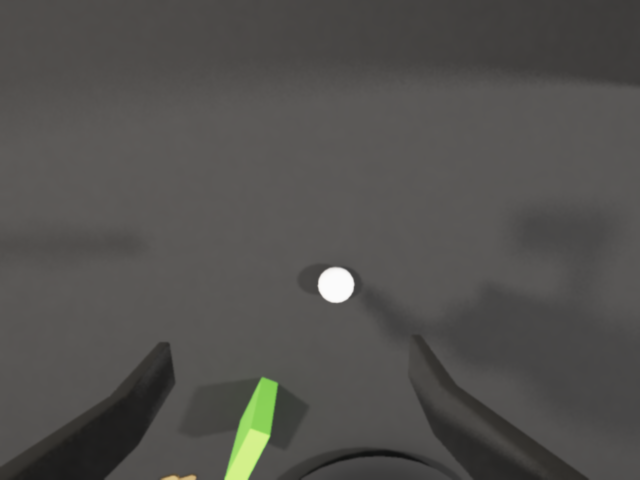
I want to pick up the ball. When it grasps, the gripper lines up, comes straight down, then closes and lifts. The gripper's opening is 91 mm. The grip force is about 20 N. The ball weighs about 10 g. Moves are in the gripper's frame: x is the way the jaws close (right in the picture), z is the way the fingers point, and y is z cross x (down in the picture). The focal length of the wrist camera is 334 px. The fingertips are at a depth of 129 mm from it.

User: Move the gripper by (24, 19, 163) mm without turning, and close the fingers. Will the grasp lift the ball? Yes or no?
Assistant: No

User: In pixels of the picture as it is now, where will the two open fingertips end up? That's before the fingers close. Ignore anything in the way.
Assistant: (278, 268) and (383, 265)

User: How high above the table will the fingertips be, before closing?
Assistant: 28 mm
